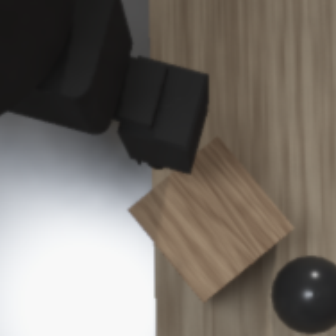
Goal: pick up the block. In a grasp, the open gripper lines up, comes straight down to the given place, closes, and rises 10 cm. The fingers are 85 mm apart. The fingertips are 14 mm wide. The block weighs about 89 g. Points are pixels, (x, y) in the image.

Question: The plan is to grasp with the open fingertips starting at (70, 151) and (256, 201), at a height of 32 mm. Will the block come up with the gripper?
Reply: No
